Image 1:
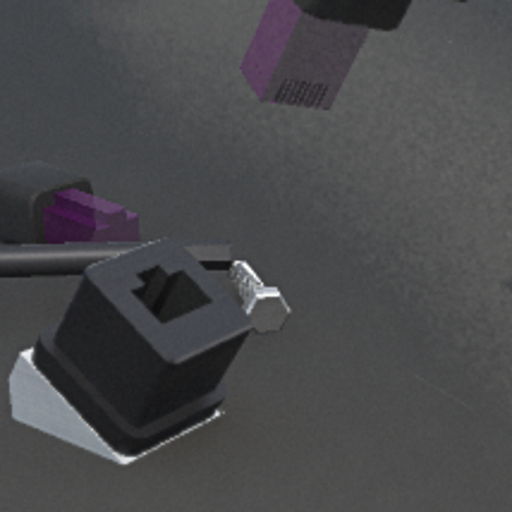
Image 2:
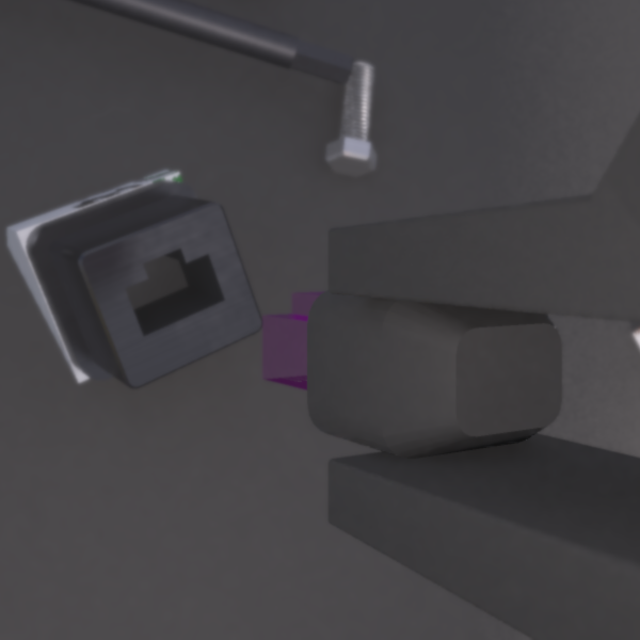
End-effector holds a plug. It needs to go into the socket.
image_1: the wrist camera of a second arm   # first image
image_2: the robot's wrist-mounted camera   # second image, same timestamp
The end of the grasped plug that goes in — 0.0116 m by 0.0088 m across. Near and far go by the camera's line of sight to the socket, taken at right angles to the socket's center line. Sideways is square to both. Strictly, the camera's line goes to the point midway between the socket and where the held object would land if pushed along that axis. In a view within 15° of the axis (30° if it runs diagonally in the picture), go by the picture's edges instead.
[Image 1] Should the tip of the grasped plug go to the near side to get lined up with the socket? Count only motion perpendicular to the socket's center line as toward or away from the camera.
Yes

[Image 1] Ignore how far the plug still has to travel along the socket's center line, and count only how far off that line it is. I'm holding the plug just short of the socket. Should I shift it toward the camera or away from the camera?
I should shift it toward the camera.

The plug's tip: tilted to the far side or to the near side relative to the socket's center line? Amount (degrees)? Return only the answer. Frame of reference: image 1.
Near side, 5°

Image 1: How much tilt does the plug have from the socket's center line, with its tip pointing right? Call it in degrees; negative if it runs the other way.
2

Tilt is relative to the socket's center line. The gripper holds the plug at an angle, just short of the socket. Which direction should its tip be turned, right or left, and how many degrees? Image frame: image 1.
Left, 2 degrees

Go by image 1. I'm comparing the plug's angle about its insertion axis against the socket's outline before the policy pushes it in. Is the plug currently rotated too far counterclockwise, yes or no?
No.

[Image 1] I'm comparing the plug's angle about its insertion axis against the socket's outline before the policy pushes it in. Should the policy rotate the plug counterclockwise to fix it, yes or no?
Yes.
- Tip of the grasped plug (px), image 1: (284, 90)
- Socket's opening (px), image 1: (172, 296)
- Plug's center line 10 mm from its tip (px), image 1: (314, 26)
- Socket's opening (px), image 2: (176, 294)
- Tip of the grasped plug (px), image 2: (312, 343)
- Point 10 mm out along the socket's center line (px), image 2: (202, 305)
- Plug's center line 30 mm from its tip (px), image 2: (478, 372)
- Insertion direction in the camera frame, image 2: [-0.58, -0.09, 0.81]
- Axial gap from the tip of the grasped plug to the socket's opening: 40.6 mm
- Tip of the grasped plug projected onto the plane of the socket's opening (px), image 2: (181, 291)
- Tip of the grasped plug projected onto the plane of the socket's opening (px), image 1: (175, 294)

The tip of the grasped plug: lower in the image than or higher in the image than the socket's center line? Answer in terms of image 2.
Higher
